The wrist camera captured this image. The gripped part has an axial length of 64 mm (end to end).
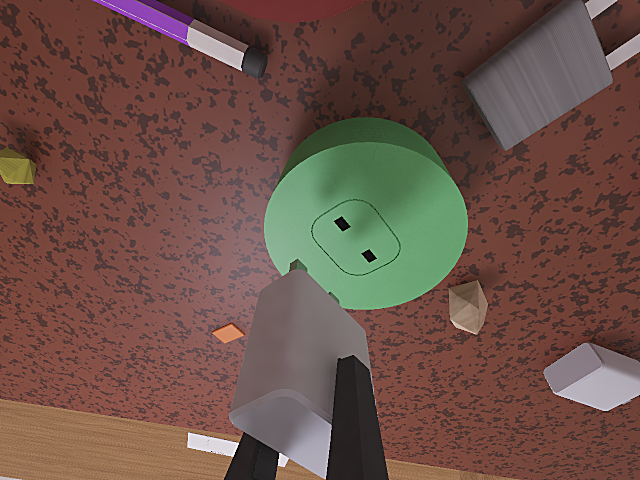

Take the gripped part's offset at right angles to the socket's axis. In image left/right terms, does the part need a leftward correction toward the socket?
No

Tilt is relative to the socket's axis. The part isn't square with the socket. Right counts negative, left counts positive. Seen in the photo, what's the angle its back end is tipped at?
-4°

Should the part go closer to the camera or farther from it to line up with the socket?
Closer

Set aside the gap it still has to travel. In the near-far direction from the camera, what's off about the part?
It's too far from the camera.

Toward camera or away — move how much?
7.3 mm toward the camera.

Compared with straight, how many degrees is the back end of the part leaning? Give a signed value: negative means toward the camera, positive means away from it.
-3°

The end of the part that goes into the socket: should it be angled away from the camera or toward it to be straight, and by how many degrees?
Toward the camera, 3°
